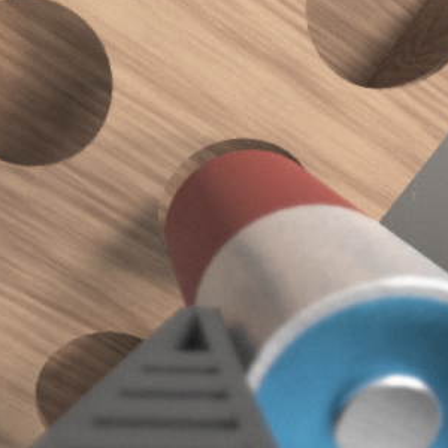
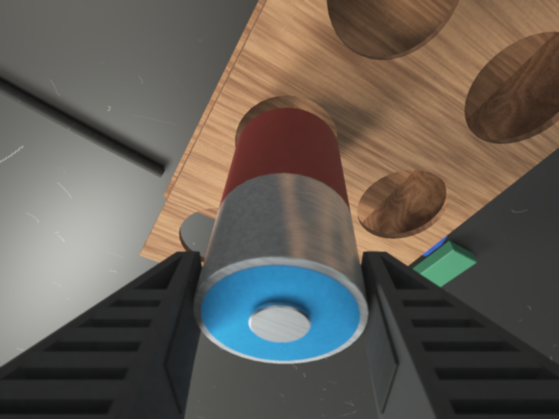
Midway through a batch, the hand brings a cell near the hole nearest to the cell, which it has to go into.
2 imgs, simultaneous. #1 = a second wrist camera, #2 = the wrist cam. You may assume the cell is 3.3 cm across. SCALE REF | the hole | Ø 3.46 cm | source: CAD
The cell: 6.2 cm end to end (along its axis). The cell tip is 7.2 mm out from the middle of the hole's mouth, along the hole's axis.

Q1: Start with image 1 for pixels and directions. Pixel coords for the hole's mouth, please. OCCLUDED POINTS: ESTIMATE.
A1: [238, 217]
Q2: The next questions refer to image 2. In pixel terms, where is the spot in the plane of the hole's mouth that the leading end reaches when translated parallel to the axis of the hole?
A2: [287, 145]
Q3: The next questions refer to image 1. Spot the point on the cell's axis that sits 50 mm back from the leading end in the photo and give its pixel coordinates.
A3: [343, 363]
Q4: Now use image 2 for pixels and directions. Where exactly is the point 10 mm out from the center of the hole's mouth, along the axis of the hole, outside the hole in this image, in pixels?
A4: [286, 161]
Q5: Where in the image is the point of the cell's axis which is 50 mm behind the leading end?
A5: [282, 275]
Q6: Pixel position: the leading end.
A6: [287, 156]
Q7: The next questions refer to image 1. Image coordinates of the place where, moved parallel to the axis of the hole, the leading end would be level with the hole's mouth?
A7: [237, 218]
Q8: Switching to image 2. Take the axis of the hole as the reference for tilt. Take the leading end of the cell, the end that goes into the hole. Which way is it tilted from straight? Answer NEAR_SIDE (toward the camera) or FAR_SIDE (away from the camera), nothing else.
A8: FAR_SIDE
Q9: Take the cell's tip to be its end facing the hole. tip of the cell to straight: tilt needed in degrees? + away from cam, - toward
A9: -2°
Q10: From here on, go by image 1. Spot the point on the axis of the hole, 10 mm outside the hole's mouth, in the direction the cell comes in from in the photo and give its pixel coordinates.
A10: [248, 232]
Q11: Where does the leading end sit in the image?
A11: [244, 228]
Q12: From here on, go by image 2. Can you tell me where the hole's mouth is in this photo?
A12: [286, 145]
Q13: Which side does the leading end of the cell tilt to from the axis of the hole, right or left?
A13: right
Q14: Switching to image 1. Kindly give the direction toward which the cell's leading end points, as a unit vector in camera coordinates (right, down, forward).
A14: [-0.03, -0.31, 0.95]
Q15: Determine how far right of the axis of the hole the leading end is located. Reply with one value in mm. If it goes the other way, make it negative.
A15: -0.2
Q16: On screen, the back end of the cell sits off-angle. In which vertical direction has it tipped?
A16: Down
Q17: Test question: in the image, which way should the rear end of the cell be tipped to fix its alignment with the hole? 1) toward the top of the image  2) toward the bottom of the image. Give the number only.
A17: 1
